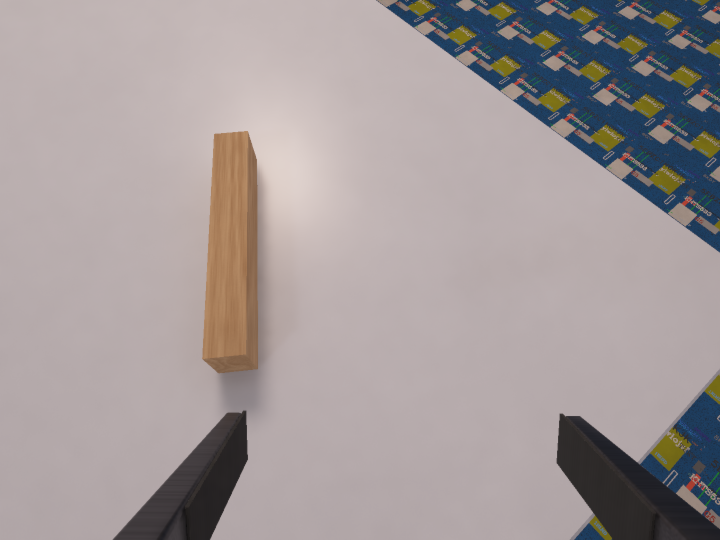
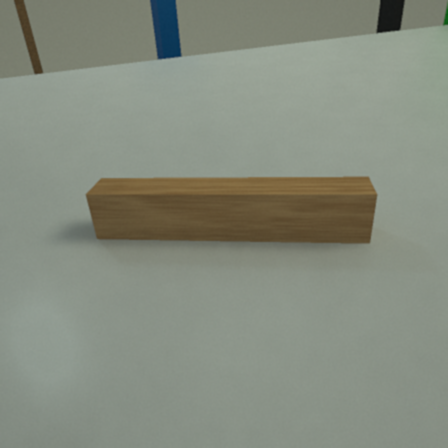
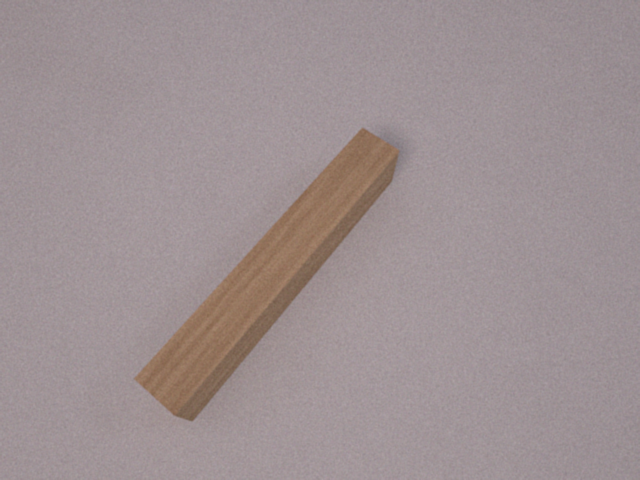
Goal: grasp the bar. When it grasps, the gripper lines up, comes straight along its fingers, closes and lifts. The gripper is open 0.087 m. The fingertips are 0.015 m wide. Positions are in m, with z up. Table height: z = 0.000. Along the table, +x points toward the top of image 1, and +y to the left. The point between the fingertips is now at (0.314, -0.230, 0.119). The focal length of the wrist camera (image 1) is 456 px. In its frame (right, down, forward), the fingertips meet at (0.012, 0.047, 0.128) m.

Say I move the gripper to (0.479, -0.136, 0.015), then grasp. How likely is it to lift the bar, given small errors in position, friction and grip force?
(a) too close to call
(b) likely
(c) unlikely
b

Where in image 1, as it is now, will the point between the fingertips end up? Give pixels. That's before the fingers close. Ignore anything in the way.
(235, 190)

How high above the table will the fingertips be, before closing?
0.015 m
